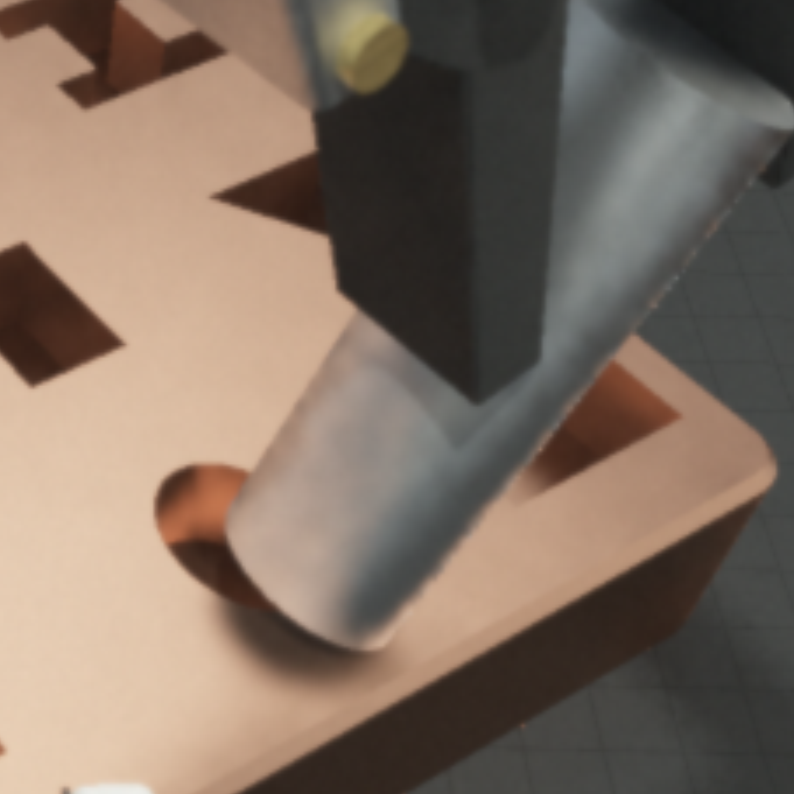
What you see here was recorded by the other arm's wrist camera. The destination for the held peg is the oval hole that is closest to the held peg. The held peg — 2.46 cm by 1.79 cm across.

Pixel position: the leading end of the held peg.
(307, 571)
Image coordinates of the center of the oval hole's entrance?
(240, 534)
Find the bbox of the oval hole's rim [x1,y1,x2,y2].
[153, 462, 329, 610]
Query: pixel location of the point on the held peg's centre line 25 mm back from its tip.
(428, 403)
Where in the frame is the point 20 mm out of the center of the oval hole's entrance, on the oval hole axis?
(269, 414)
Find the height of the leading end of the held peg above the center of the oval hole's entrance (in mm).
3.5 mm
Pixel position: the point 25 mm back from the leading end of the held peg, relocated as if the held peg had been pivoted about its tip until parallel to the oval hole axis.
(355, 415)
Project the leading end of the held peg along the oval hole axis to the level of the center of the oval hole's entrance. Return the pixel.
(302, 590)
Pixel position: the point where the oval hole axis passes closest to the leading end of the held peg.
(245, 514)
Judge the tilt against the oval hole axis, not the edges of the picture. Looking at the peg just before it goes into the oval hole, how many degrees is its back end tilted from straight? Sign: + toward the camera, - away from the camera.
-15°
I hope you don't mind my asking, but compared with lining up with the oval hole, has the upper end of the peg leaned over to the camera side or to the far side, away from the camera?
Far side
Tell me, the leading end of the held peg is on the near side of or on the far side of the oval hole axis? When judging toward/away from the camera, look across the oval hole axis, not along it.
near side
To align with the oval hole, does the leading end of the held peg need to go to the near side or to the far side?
far side
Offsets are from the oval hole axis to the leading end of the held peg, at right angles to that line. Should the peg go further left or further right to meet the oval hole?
left
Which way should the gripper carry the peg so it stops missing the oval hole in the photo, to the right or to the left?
It should carry it to the left.
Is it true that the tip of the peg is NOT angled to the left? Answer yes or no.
no
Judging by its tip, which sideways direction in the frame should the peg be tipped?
Right
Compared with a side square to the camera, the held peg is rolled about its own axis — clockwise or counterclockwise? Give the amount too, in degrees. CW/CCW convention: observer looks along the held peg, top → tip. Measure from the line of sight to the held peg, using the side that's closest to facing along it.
clockwise, 25 degrees
